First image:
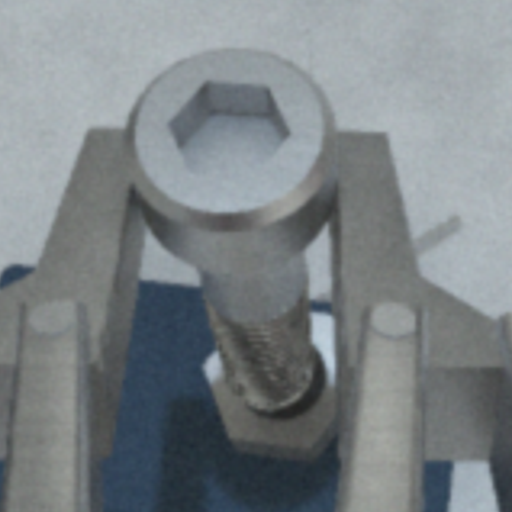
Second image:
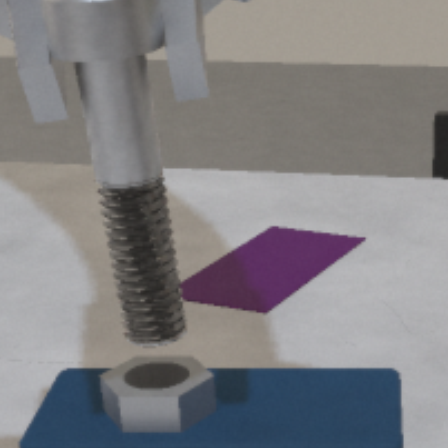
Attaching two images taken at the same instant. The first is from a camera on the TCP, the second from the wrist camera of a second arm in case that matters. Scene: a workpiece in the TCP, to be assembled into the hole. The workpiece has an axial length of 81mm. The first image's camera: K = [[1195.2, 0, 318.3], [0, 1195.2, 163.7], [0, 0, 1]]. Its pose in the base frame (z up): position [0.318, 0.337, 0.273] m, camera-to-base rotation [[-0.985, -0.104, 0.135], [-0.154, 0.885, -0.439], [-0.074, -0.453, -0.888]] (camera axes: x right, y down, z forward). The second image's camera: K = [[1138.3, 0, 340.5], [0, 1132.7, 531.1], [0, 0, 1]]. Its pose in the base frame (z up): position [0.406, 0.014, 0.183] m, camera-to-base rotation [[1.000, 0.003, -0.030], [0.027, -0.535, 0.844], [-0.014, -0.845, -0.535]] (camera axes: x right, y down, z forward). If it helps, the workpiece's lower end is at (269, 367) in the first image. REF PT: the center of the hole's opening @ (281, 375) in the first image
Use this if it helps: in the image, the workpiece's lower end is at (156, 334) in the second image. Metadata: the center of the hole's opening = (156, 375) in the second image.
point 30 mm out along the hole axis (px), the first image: (262, 319)
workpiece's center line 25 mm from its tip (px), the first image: (260, 312)
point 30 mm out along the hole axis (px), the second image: (143, 260)
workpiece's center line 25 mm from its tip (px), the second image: (140, 237)
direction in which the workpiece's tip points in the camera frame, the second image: [0.06, 0.82, 0.57]
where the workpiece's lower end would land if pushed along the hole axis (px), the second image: (160, 372)
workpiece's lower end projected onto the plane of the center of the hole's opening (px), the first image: (275, 384)

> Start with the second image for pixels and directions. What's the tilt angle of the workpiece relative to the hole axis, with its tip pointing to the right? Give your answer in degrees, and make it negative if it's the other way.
3

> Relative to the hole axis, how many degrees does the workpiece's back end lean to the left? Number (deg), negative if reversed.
3

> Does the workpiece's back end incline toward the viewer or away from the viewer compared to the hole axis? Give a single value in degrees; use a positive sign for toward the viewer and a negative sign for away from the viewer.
2

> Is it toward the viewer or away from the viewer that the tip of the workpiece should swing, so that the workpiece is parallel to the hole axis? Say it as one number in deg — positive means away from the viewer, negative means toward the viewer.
-2

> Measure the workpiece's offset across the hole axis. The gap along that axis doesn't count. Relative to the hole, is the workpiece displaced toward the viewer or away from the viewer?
Away from the viewer

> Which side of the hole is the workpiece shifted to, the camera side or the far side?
The far side, 1.6 mm.

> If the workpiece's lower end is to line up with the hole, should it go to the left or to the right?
left

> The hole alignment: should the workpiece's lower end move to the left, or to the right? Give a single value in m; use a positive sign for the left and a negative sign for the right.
0.0011

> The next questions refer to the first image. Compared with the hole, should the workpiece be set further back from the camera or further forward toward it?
Further back
